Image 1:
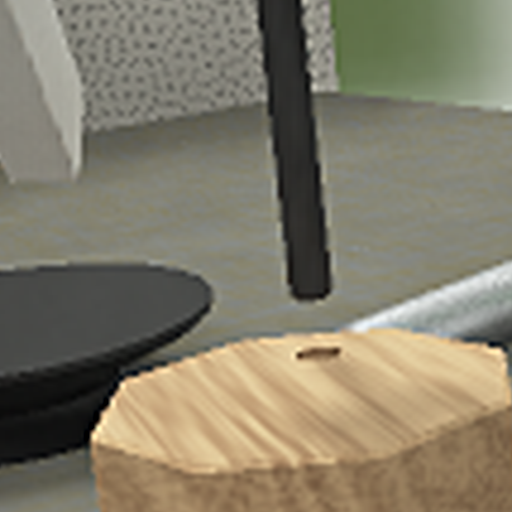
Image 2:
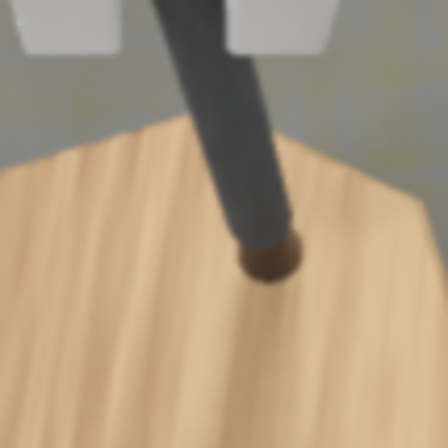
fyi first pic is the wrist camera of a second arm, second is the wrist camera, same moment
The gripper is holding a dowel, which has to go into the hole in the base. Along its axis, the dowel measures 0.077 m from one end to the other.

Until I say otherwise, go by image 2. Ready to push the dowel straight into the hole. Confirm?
Yes. It's lined up and straight, so slide it straight in.
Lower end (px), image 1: [311, 296]
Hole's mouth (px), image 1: [318, 353]
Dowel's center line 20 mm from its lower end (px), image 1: [298, 172]
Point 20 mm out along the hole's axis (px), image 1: [305, 231]
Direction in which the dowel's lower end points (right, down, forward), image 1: [0.11, 0.96, 0.25]
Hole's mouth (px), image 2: [270, 251]
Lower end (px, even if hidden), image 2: [259, 220]
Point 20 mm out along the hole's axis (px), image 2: [249, 182]
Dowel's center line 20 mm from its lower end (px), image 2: [238, 145]
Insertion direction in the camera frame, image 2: [0.14, 0.35, 0.92]
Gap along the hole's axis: 9.4 mm
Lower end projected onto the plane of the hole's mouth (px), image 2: [269, 251]
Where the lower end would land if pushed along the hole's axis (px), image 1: [318, 353]
